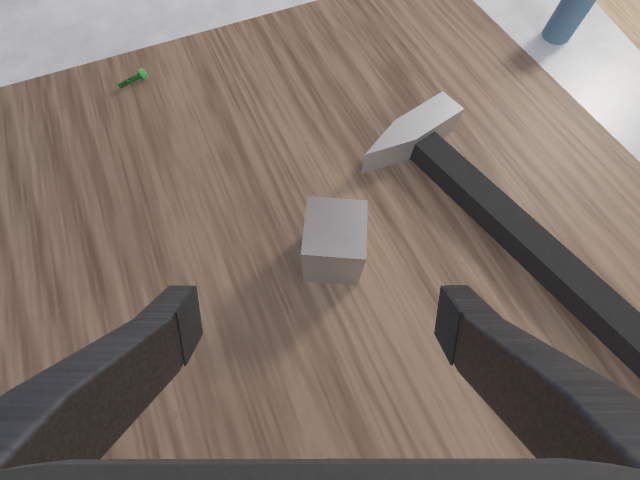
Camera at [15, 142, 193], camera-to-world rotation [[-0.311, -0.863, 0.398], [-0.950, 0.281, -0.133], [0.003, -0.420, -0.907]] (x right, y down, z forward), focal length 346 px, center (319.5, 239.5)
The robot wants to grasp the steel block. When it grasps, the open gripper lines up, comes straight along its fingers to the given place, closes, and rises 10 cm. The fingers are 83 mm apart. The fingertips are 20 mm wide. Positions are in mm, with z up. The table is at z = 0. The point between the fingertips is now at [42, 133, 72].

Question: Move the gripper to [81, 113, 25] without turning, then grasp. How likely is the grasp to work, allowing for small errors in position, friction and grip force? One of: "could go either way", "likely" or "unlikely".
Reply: likely

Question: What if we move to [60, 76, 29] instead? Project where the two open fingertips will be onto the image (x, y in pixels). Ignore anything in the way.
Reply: [332, 261] and [496, 261]

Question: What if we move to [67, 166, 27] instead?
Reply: [151, 305] and [322, 305]
